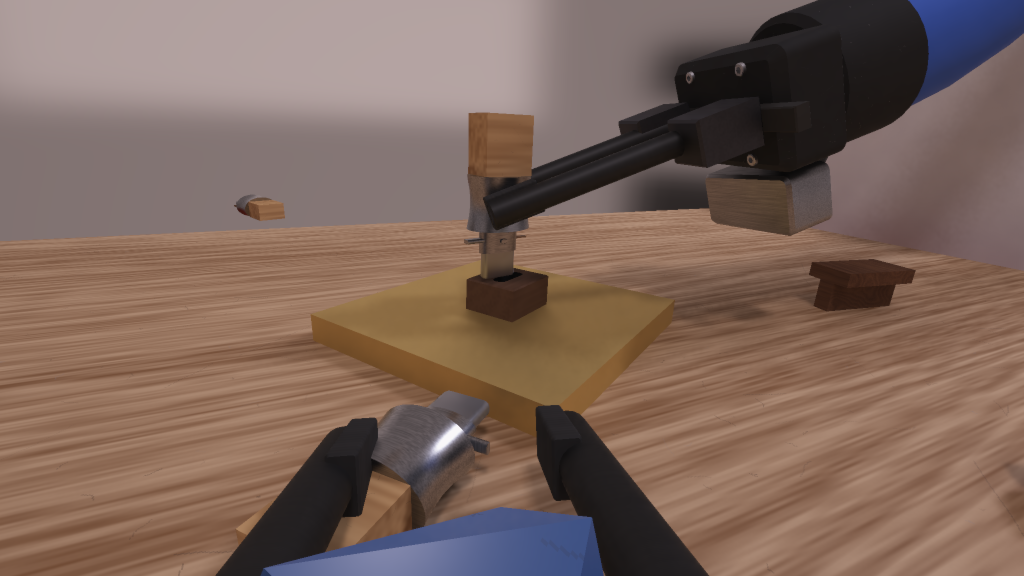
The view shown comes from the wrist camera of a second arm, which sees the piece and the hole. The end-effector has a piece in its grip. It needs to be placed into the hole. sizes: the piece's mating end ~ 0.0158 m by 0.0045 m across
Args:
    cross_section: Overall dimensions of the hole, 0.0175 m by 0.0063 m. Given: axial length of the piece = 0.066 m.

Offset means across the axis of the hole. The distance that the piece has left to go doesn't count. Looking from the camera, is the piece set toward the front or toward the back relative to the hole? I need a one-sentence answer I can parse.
It is set toward the front.
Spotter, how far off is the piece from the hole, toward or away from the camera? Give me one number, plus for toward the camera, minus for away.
+2.8 mm
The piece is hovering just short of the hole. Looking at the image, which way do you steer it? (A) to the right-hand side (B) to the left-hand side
A
